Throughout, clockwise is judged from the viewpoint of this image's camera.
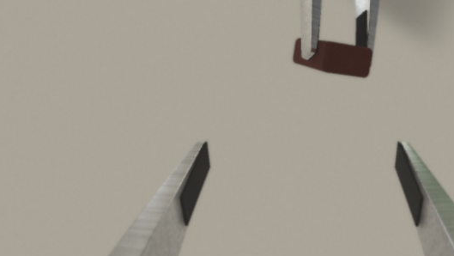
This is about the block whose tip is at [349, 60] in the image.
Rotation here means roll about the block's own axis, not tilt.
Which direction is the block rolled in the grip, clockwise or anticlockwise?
Anticlockwise

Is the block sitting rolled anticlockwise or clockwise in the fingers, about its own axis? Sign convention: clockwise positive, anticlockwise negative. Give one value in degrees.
-7
